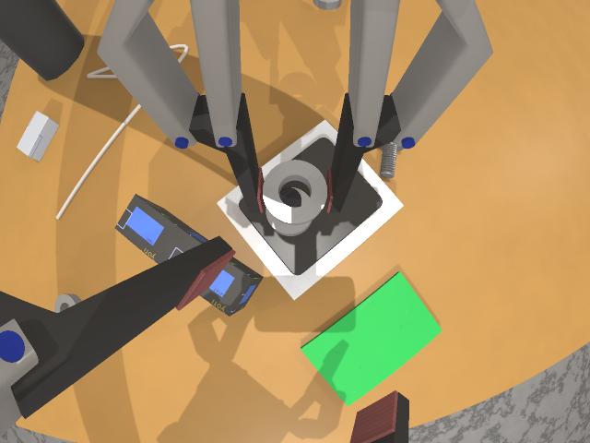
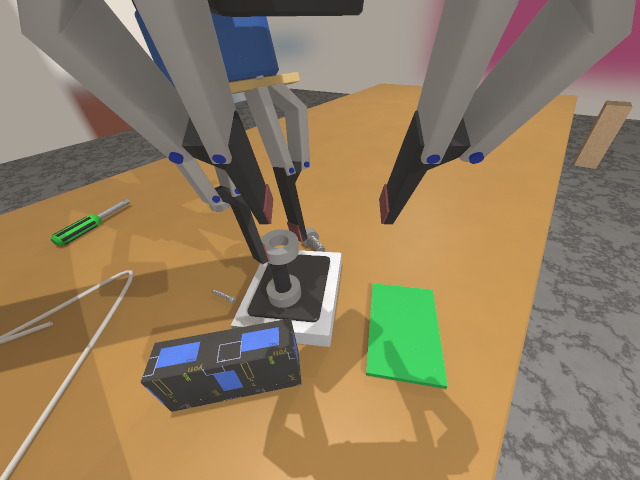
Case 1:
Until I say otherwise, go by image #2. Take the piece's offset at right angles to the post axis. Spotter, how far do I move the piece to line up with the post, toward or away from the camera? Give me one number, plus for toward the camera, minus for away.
+1 mm
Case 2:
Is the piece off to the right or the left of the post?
It's off to the right.
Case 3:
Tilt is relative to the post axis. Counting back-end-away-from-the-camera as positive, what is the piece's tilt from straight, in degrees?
-3 degrees
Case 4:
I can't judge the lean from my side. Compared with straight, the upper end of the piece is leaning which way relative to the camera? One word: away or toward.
toward
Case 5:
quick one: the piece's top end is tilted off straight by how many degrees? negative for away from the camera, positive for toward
+3°
